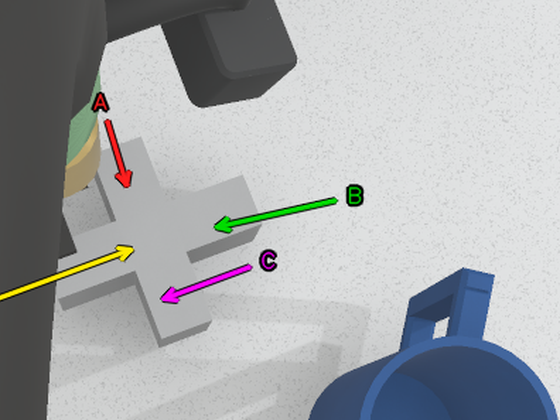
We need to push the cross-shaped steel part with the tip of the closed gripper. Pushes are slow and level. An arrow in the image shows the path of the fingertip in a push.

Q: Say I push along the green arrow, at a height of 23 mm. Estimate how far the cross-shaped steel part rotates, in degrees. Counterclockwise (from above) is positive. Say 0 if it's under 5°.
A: 0
